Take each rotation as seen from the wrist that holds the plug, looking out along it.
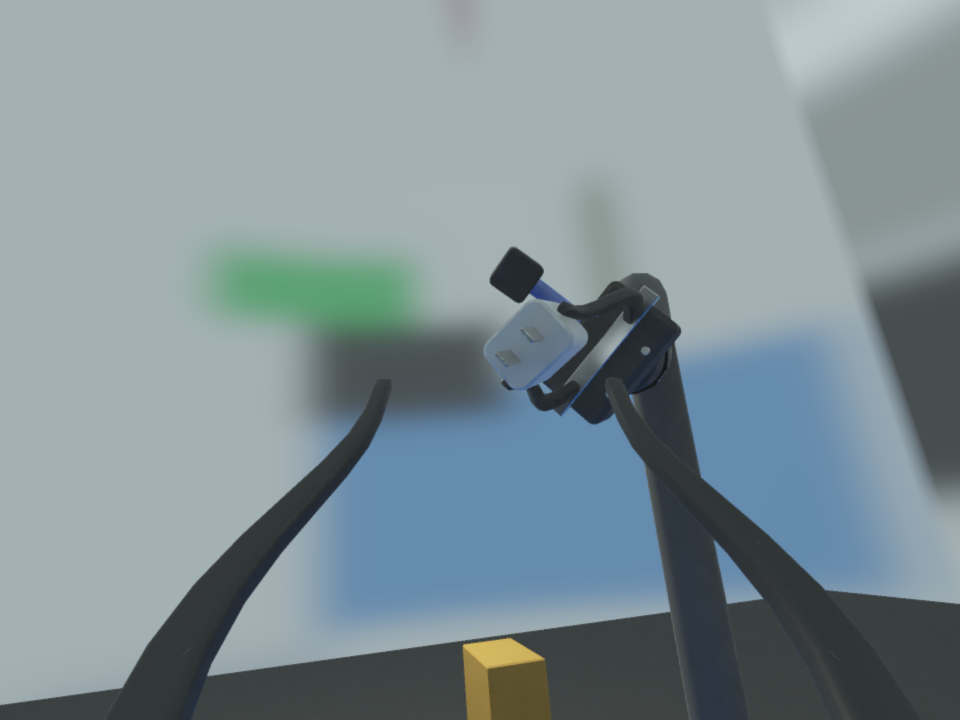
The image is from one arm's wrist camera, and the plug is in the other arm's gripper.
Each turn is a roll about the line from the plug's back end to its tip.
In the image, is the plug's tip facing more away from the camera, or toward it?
Toward
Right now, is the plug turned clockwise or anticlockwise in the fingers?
Anticlockwise
